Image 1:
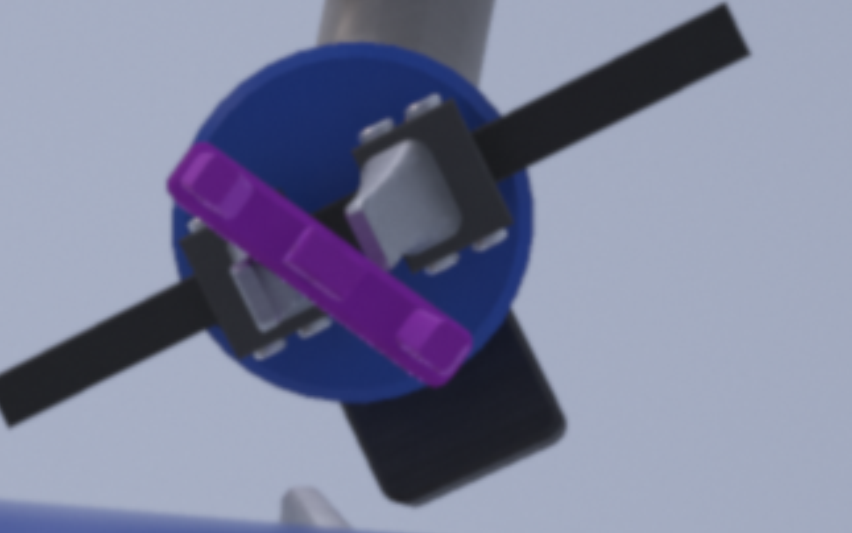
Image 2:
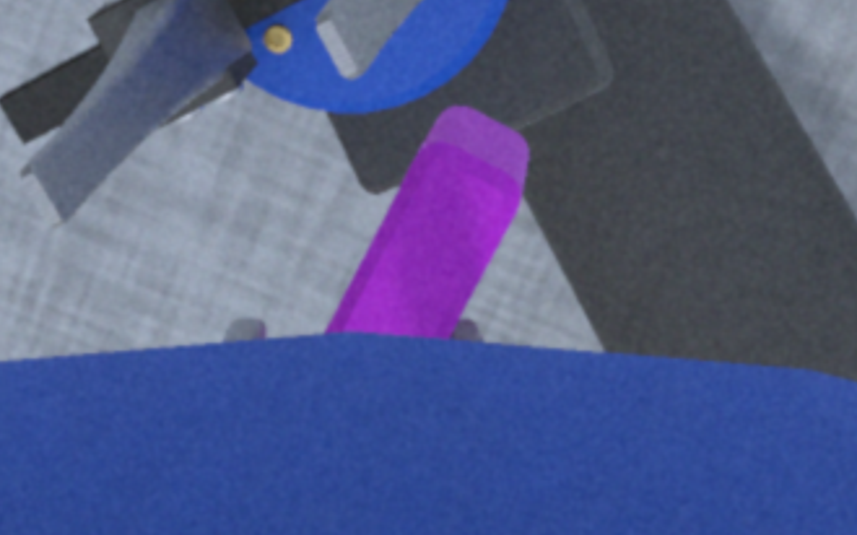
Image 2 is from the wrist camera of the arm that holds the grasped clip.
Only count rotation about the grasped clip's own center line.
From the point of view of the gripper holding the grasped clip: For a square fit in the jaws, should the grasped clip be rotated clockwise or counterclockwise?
Counterclockwise

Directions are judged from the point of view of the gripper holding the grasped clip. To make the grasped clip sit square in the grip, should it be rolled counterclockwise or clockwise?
Counterclockwise

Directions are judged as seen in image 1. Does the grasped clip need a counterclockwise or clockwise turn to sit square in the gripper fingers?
Clockwise

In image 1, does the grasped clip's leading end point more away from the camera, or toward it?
Toward

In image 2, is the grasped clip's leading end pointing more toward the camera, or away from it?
Away

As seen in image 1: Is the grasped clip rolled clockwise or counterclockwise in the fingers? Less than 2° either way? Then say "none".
Counterclockwise
